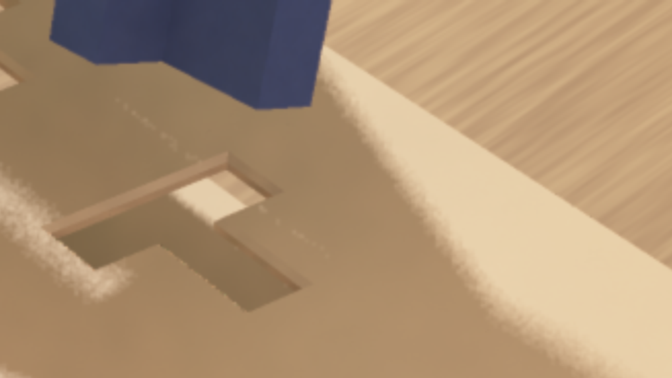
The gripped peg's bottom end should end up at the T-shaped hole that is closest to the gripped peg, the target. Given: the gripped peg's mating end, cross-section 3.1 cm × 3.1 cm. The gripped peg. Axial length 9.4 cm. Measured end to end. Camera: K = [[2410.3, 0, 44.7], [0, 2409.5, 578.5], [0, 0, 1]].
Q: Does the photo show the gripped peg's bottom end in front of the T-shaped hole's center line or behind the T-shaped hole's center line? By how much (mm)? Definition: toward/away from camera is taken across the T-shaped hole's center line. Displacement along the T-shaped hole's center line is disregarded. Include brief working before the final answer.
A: Tip at (209, 71), T-shaped hole at (205, 241)
Gap along the axis ≈ 25.5 mm
Pushed straight in, it lands at (205, 231)
Its miss has a component of 9.7 px away from the viewer
Scale that way ≈ 4.07 px/mm
Offset = 9.7 / 4.07 = 2.4 mm
So: behind, 2.4 mm
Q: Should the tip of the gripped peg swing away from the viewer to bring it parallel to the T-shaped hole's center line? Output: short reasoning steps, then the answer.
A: If it were straight, the gripped peg would be seen about 60° from end-on
It's seen about 75° from end-on
Its top leans 75 - 60 = 15° away from the viewer, so its tip points toward the viewer
So: yes
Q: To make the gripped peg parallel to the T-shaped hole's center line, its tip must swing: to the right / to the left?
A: right
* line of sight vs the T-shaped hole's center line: 56 degrees
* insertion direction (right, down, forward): [0.02, 0.74, 0.67]
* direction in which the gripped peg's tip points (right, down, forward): [-0.15, 0.88, 0.46]
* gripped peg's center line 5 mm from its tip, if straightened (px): (210, 37)
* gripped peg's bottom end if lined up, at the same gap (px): (210, 80)
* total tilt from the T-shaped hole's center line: 17 degrees
